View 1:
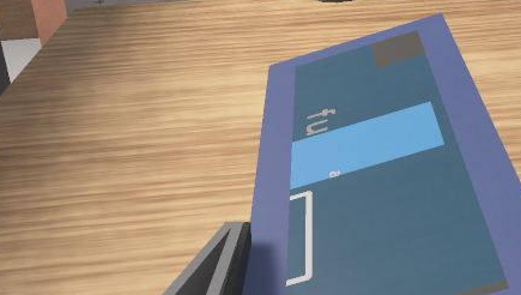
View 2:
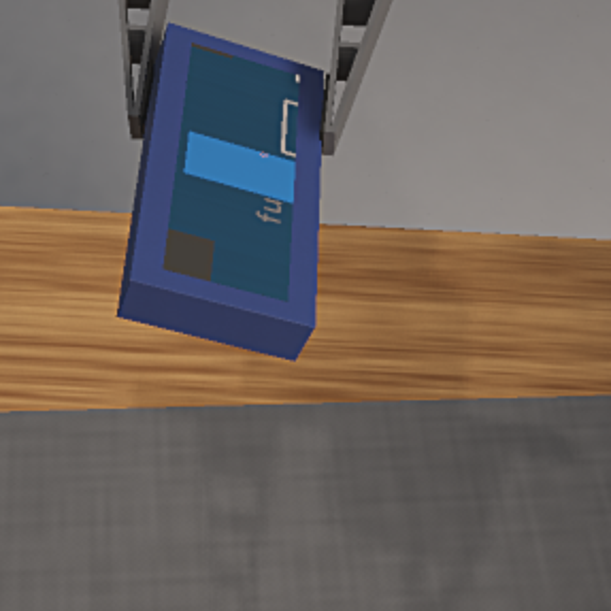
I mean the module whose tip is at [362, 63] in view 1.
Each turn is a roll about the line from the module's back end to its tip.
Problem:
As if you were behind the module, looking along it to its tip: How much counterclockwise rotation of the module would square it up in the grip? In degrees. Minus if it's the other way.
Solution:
-17.4
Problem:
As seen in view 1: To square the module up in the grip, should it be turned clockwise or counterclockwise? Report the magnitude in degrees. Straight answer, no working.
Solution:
Clockwise, 17.4°
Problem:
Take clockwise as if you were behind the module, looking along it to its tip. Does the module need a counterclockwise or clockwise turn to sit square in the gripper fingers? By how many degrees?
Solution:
Clockwise, 17.4°
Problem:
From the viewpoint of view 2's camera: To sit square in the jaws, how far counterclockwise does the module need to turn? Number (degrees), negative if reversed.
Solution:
+17.4
